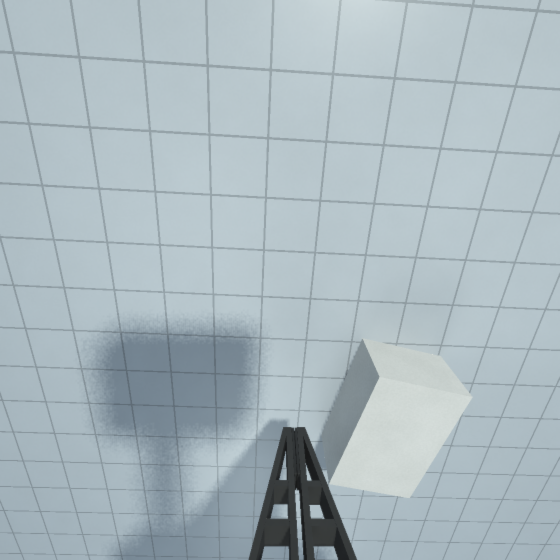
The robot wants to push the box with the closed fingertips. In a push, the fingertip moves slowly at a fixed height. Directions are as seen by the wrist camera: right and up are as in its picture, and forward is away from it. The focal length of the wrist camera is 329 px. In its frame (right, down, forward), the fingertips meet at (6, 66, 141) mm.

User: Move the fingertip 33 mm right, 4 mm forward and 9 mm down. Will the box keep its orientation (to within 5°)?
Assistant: No

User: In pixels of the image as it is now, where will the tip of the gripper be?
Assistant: (368, 450)
